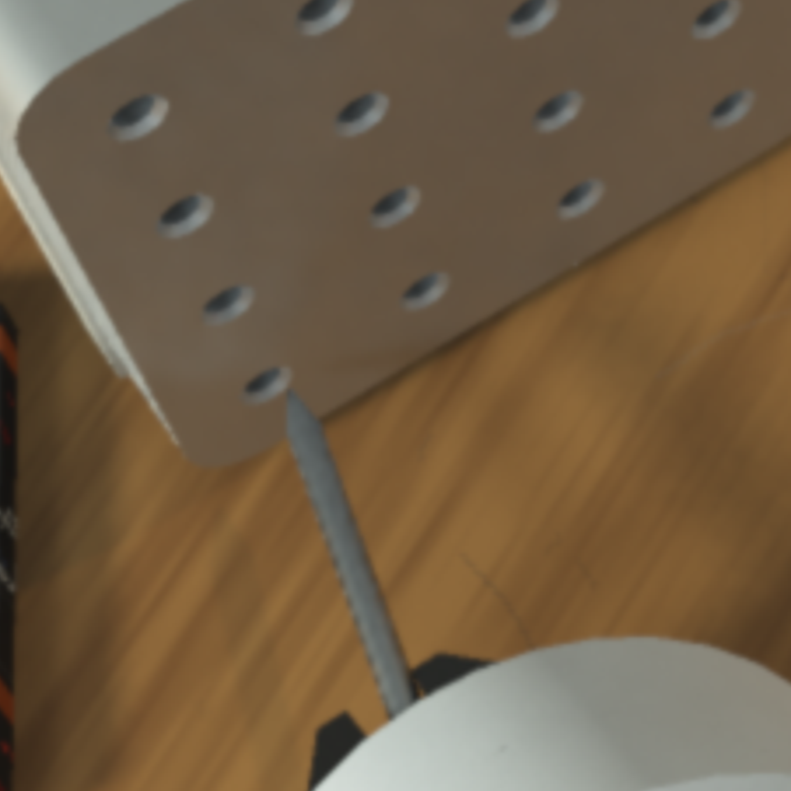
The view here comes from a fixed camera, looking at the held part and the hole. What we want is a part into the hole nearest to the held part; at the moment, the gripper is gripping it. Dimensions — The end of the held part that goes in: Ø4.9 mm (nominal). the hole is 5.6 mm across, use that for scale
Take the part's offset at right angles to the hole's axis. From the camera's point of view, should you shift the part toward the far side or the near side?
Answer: The far side
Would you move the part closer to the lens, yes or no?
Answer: No
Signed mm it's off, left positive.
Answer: -2.3 mm
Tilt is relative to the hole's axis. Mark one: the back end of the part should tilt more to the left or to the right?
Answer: right
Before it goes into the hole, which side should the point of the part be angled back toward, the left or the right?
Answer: It should be angled back toward the left.
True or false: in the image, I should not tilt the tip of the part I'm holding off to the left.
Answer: False
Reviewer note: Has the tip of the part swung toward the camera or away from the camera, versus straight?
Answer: The tip has swung 9.5° away from the camera.
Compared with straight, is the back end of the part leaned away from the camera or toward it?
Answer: Toward the camera
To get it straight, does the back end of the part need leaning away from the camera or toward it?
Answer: Away from the camera
